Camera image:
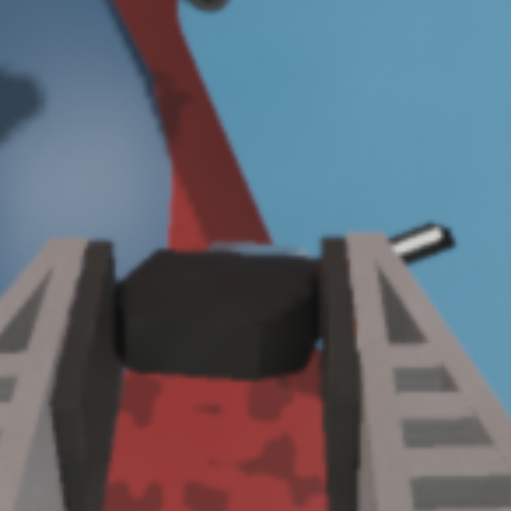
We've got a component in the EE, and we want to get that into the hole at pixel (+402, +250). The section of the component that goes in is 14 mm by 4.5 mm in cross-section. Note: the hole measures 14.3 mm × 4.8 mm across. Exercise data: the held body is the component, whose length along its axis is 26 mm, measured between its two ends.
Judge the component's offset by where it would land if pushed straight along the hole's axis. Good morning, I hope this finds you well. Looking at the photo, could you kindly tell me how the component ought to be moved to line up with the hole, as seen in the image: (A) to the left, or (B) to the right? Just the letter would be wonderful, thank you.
B

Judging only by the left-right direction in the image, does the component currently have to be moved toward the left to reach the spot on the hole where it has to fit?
No

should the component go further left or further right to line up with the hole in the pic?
further right

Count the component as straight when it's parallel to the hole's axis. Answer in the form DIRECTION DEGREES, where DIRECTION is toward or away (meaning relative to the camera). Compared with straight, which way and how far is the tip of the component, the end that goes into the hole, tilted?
away 12

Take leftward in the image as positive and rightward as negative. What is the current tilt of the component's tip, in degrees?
-10°

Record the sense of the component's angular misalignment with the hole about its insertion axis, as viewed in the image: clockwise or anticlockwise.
clockwise

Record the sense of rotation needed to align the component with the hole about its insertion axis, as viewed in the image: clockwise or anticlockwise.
anticlockwise

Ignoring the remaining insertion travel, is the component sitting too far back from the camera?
No.

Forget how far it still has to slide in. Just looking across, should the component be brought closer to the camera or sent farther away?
farther away

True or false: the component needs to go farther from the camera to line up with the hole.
True
